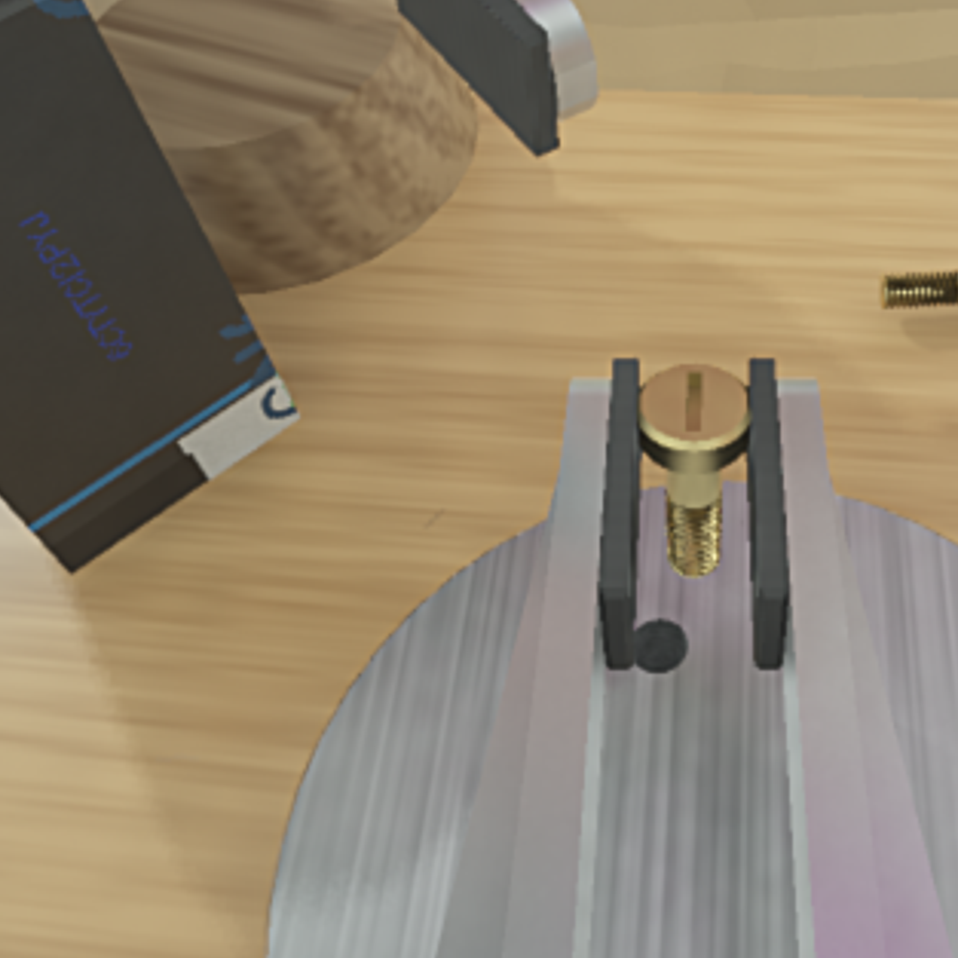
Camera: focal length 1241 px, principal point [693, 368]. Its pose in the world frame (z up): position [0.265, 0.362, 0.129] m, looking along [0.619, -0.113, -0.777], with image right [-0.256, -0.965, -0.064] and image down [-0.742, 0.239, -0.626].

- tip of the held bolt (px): [694, 556]
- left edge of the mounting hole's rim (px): [629, 650]
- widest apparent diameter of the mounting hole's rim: 60 px
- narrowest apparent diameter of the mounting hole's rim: 54 px
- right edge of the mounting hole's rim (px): [688, 641]
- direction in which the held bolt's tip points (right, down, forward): [0.00, 0.70, 0.71]
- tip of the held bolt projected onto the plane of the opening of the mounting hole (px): [702, 620]
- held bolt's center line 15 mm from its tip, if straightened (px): [682, 463]

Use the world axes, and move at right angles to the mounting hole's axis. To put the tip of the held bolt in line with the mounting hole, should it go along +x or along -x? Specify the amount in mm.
1.5 mm -x

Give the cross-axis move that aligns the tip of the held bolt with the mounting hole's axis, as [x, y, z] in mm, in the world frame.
[-1.5, 4.8, 0.0]

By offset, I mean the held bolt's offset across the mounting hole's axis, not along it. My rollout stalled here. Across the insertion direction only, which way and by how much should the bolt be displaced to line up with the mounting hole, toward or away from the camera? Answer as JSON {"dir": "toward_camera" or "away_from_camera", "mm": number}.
{"dir": "toward_camera", "mm": 2.0}

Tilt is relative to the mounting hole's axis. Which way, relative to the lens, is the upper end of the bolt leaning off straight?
Away from the lens

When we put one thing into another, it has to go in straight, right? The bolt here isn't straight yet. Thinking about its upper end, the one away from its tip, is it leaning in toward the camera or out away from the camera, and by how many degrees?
Out away from the camera, 5 degrees.

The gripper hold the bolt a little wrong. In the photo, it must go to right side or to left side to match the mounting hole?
Left side

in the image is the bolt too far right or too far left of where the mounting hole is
too far right

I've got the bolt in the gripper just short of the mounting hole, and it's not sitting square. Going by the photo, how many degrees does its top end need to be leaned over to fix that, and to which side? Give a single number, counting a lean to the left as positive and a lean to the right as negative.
4°

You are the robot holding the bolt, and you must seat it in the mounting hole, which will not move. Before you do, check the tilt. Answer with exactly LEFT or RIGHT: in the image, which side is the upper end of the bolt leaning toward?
RIGHT
